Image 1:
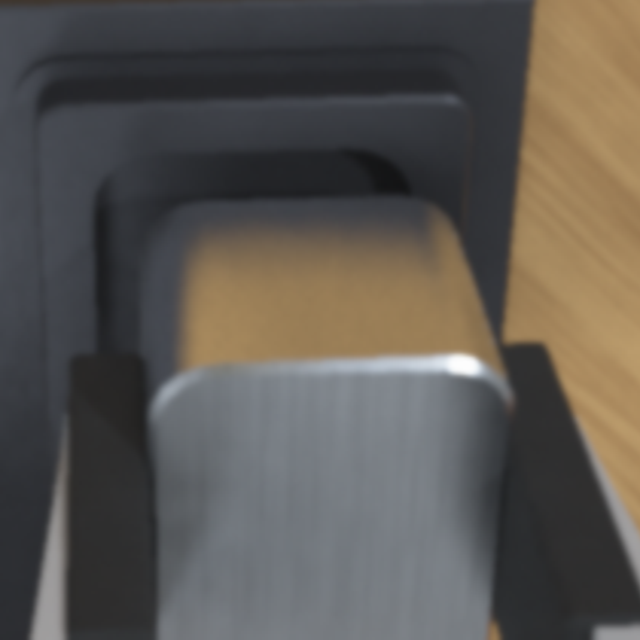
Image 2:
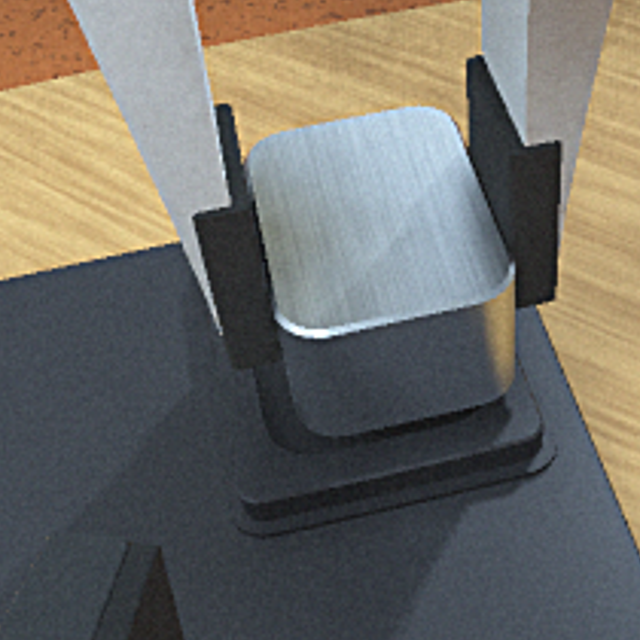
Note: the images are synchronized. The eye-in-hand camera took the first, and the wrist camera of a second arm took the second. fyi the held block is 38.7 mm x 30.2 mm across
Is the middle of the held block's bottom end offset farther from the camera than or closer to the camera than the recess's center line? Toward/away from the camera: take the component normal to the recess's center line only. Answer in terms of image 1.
farther

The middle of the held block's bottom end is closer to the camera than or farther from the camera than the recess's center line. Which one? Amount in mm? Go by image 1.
2 mm farther

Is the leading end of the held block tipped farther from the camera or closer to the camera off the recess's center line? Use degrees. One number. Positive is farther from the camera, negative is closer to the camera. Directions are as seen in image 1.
0
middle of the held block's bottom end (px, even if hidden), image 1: (294, 356)
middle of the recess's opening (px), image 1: (250, 315)
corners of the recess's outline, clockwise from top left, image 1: (91, 154), (416, 146), (395, 461), (99, 469)
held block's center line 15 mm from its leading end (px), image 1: (316, 483)
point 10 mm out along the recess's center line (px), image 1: (261, 392)
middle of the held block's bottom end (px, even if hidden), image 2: (384, 316)
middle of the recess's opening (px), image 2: (356, 330)
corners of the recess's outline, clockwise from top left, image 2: (232, 257), (428, 216), (499, 412), (273, 464)
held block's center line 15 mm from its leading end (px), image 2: (375, 241)
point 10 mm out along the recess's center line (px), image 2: (349, 283)
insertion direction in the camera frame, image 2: [-0.02, 0.70, 0.72]
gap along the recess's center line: 4 mm
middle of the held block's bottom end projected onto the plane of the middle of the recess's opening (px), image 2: (386, 333)
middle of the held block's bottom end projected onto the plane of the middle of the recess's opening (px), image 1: (289, 328)

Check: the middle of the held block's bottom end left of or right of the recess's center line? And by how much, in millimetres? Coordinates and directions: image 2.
4 mm right
